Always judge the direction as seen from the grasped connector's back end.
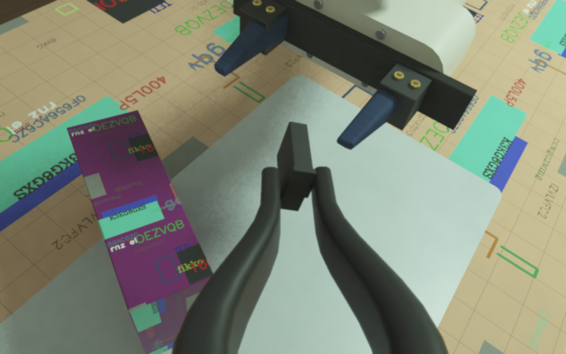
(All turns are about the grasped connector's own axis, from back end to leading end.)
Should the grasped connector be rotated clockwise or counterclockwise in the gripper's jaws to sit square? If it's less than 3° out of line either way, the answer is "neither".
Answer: counterclockwise
